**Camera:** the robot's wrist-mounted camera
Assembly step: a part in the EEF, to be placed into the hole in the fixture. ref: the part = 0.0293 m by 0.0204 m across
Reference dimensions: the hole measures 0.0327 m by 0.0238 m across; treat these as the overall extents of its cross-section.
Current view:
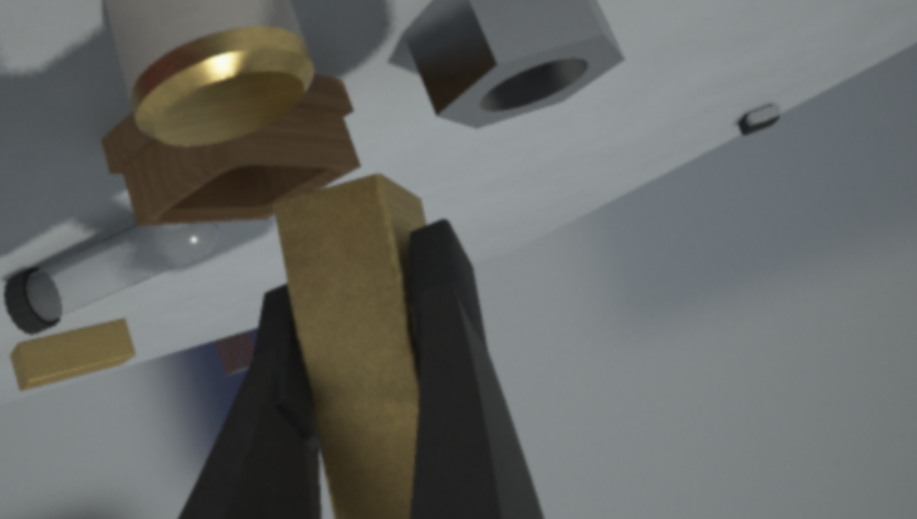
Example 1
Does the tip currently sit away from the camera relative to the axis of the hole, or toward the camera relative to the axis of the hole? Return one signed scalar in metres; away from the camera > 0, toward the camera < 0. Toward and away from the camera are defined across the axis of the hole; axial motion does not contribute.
-0.016
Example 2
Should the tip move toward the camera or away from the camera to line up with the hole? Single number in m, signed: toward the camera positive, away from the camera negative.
-0.016
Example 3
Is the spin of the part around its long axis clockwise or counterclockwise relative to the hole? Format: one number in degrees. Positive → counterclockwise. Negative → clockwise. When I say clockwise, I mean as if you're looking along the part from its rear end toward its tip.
-18
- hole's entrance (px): [252, 194]
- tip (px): [352, 200]
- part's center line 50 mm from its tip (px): [404, 463]
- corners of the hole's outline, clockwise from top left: [161, 218], [235, 169], [338, 173], [266, 214]
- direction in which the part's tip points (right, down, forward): [-0.19, -0.98, 0.09]
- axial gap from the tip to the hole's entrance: 0.012 m
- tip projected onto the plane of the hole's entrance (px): [332, 143]
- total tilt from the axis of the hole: 8°
